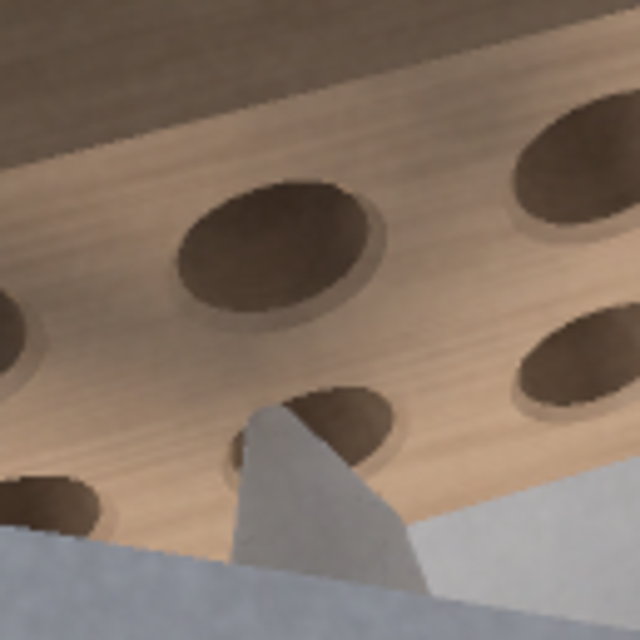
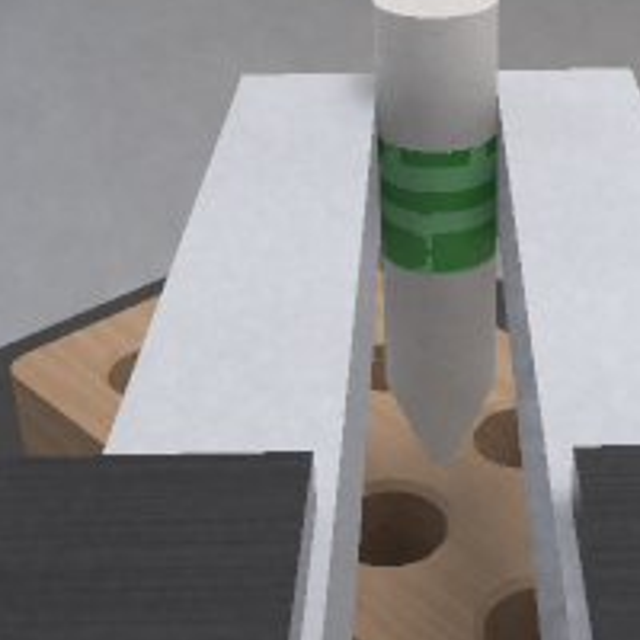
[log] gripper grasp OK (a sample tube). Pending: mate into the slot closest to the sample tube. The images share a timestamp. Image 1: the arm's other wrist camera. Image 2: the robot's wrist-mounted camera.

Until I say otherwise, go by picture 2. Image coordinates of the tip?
(442, 457)
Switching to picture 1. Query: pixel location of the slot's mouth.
(278, 260)
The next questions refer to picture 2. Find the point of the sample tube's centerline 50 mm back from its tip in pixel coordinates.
(436, 30)
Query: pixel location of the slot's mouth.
(390, 520)
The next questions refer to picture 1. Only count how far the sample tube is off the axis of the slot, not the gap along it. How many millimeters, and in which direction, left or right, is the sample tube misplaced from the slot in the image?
4 mm, left
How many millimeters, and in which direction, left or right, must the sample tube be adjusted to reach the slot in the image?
4 mm, right
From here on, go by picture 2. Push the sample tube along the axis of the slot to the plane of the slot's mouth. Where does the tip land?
(443, 516)
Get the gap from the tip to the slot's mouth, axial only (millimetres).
8 mm
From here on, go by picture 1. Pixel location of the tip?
(268, 418)
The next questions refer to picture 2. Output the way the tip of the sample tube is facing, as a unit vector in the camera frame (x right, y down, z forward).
[0.01, 0.91, 0.41]
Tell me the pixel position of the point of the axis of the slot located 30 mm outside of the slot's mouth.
(381, 291)
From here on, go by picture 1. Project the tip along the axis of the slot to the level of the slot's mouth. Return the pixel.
(232, 318)
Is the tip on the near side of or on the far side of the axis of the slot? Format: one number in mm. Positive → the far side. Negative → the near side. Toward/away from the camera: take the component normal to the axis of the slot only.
4
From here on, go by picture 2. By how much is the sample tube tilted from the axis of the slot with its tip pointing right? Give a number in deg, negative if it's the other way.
0
